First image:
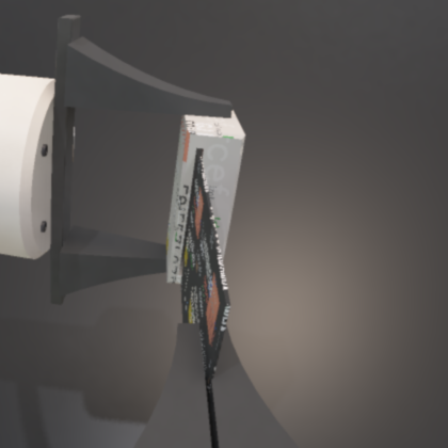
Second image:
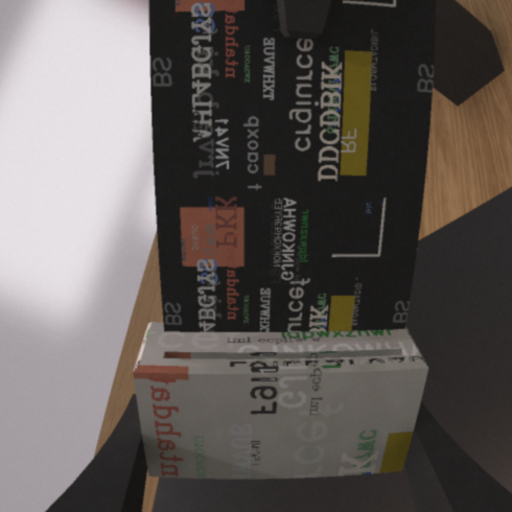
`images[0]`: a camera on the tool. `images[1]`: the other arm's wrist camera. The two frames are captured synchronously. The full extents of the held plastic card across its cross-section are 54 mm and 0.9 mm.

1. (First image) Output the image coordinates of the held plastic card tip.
[190, 223]
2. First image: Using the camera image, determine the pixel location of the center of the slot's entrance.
[190, 216]
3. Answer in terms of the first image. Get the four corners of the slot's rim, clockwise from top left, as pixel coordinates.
[196, 147], [203, 148], [184, 276], [178, 276]
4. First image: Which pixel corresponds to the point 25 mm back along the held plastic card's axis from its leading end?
[194, 259]
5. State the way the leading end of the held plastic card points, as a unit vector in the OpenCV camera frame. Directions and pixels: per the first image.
[0.02, -0.36, 0.93]
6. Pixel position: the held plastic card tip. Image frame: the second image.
[287, 331]
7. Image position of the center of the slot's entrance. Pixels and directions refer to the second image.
[286, 355]
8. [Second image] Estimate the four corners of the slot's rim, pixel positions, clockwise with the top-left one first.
[164, 351], [402, 348], [405, 354], [162, 358]
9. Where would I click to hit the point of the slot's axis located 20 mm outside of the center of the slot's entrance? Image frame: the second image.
[290, 275]
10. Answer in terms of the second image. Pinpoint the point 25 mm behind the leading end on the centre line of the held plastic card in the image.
[291, 223]
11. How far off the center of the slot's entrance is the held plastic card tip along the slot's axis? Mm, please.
6.6 mm
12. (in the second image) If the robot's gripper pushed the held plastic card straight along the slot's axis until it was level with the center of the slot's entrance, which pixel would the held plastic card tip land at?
[285, 356]
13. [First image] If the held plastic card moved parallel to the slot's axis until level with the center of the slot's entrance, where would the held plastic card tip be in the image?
[189, 215]
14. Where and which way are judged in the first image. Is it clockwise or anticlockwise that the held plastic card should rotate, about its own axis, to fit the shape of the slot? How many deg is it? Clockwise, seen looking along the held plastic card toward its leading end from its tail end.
0.0°
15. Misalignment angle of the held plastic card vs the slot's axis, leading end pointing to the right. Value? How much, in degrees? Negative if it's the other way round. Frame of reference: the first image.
0.0
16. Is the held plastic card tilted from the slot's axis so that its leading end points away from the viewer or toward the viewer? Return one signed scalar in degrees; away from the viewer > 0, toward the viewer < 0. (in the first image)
0.0
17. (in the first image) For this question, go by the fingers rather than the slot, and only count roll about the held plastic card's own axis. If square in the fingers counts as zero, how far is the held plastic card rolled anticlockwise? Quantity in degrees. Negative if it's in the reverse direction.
-6.3
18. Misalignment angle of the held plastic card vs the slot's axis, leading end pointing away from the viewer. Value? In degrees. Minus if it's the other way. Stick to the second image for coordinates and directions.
0.0
